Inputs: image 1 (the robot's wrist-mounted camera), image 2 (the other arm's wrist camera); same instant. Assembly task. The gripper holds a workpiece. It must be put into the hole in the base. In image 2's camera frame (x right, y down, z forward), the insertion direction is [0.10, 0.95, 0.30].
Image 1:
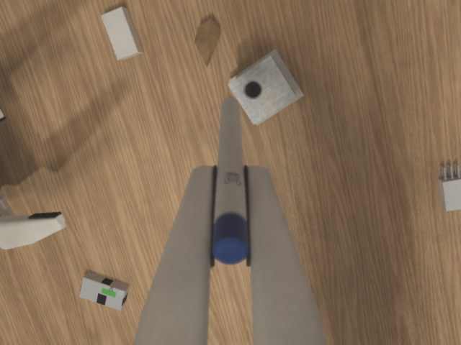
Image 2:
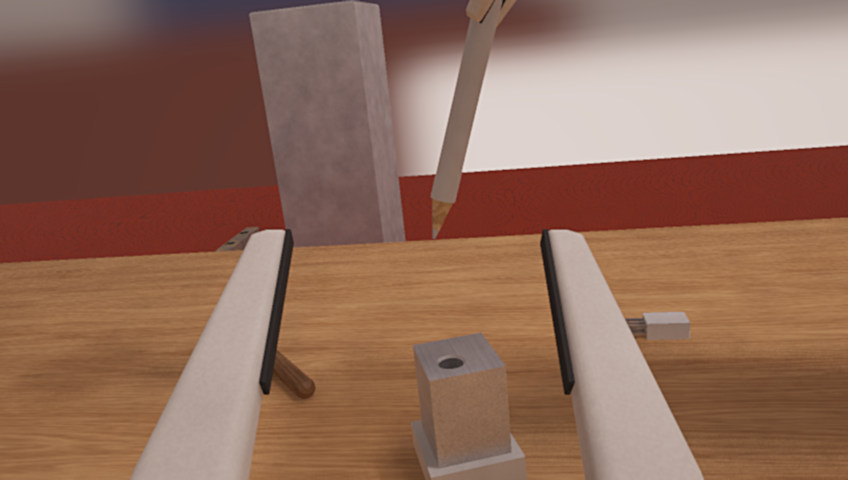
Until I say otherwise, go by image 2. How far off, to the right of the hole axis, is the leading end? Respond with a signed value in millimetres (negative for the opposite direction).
-2.1

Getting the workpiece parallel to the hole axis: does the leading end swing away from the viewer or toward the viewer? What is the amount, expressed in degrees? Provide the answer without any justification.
2° away

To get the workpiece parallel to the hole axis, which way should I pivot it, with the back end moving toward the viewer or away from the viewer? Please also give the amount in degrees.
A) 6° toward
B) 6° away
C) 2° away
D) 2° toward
D

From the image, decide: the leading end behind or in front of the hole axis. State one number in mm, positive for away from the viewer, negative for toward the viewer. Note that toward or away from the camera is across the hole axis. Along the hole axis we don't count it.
-6.5

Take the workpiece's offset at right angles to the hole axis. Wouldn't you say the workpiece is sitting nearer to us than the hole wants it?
Yes
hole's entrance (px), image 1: [252, 89]
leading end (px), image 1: [230, 95]
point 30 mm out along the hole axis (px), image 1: [248, 91]
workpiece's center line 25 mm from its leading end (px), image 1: [230, 112]
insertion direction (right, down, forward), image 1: [0.15, -0.25, 0.96]
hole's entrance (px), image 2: [450, 361]
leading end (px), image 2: [433, 238]
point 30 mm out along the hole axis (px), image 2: [444, 298]
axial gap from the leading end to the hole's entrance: 59.4 mm
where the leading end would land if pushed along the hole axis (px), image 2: [446, 369]
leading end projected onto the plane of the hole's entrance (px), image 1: [243, 90]

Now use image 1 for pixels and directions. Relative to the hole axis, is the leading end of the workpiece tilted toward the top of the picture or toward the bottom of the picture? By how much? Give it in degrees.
16° up

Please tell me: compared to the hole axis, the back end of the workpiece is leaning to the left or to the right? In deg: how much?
8° right

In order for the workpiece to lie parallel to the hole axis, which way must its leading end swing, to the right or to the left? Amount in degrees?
8° right
